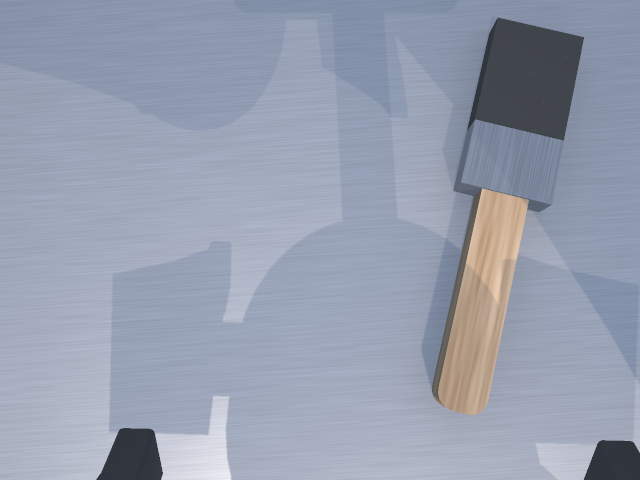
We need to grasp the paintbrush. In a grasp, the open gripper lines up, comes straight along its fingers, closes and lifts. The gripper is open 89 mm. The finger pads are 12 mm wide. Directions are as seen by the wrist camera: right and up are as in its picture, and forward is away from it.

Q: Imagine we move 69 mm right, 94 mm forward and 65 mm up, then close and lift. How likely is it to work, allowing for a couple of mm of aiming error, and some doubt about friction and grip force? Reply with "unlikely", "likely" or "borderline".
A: borderline
